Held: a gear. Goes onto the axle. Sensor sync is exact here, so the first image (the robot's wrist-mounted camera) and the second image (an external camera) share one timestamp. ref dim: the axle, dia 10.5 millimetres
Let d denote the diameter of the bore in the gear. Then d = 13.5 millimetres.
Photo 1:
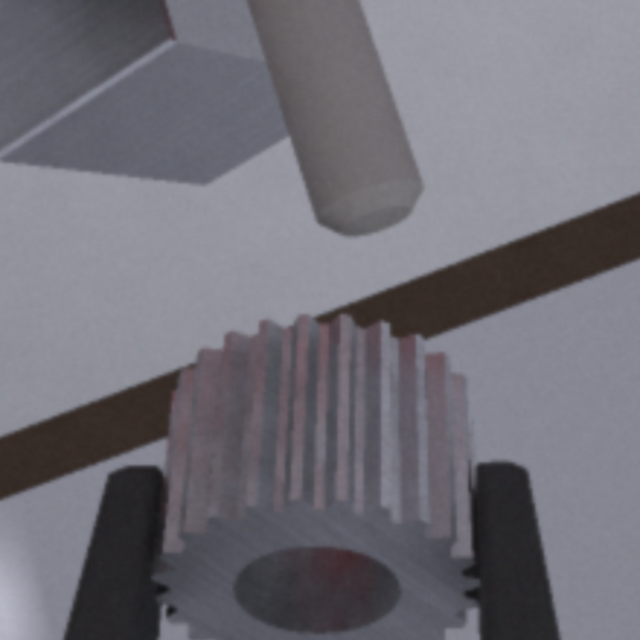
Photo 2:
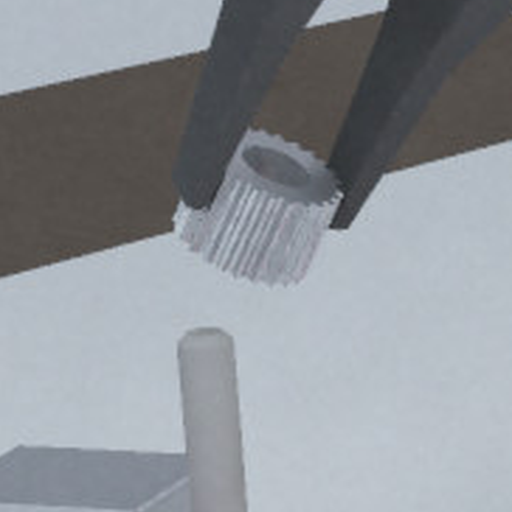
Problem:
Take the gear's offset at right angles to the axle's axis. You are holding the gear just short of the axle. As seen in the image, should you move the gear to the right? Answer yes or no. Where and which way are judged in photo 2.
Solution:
No
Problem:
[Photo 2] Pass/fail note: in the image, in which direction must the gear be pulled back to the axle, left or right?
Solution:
Left
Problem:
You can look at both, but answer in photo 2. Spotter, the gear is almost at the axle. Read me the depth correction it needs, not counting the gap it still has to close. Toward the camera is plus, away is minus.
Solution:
+6 mm
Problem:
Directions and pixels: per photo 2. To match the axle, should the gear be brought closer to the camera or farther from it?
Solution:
Closer
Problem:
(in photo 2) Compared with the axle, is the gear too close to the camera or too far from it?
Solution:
Too far
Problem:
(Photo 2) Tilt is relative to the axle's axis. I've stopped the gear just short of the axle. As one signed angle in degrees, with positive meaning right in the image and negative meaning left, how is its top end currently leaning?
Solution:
26°
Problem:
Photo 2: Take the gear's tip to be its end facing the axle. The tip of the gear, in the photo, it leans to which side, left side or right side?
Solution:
left
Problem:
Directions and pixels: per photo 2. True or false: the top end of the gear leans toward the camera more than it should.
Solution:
True
